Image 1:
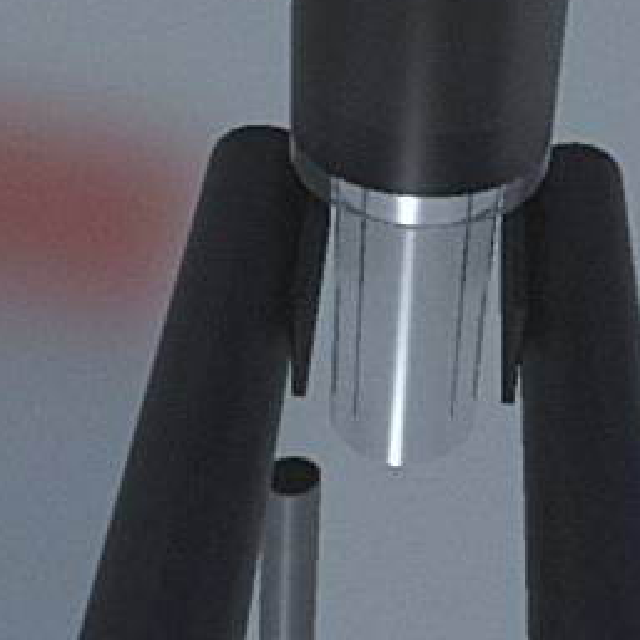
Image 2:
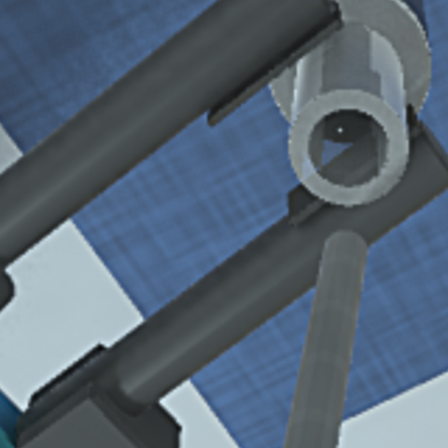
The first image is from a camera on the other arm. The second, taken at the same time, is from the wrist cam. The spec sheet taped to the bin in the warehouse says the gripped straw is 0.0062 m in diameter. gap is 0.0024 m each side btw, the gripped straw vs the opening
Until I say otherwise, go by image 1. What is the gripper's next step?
Tilt the gripped straw's tail end 6 degrees farther from the camera, pivoting on its tip. Move the gripped straw 11.6 mm right and 8.3 mm farther from the camera. Then guide it straight in.
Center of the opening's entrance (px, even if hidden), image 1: [403, 409]
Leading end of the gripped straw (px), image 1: [292, 475]
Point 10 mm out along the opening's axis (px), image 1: [399, 473]
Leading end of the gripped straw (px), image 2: [345, 250]
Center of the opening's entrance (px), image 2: [348, 148]
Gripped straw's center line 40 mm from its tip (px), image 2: [318, 403]
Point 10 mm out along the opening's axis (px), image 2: [348, 174]
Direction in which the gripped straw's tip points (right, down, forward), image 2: [0.04, -0.60, 0.80]
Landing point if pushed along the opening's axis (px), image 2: [346, 246]
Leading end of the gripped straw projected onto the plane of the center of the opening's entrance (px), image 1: [292, 466]
